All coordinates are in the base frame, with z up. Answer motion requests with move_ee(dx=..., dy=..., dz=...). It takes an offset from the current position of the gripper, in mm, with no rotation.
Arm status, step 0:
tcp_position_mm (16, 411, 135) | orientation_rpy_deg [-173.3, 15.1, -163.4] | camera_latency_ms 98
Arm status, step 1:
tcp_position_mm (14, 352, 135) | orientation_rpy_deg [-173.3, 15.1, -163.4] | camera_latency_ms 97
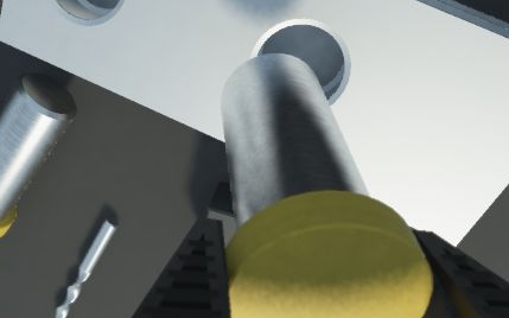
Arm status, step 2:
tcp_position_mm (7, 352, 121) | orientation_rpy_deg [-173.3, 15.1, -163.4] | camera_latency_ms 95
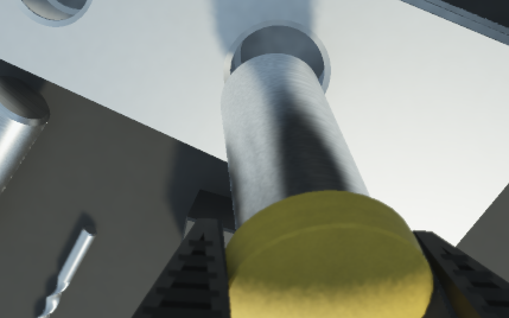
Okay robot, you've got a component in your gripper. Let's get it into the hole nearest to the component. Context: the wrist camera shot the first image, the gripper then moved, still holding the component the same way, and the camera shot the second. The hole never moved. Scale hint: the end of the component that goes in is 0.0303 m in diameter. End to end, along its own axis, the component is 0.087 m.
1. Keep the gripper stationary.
move_ee(dx=0, dy=0, dz=0)
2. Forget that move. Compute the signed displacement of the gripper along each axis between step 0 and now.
(-9, -59, -14)
